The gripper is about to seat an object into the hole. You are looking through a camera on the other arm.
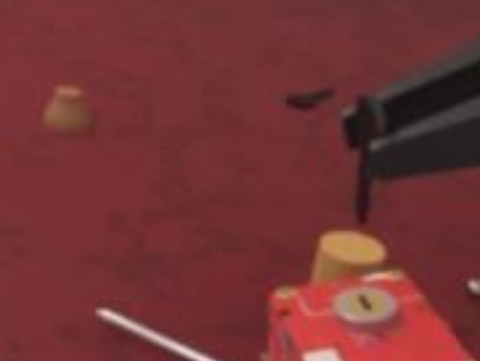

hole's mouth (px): [365, 303]
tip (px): [362, 223]
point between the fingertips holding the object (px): [357, 146]
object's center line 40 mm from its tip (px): [371, 111]
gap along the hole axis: 0.031 m
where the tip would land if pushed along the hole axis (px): [355, 302]
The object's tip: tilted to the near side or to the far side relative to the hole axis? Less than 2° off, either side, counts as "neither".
far side
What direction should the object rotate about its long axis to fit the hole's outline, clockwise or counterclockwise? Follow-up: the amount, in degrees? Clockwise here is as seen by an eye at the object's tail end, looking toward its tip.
Hard to tell from this view: somewhere between 7° clockwise and 39° counterclockwise. A closer look or another angle would help.
